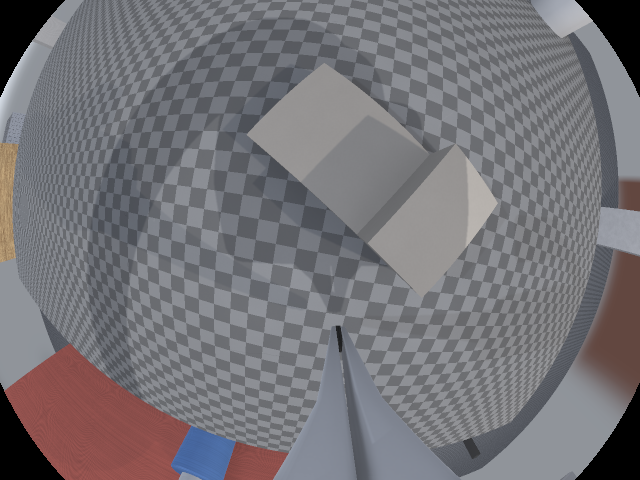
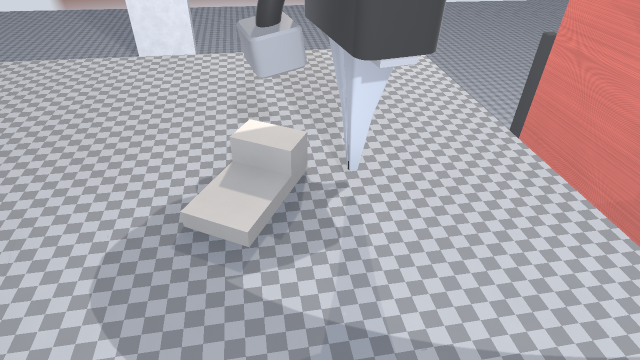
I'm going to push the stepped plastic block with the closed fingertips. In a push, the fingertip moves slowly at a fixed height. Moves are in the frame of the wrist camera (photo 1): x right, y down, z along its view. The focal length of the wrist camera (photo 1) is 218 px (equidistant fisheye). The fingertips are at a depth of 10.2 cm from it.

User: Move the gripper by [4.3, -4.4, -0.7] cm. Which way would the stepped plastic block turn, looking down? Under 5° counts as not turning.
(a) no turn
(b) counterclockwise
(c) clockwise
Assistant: b

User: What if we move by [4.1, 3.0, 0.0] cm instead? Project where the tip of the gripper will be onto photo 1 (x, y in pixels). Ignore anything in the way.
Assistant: [407, 371]
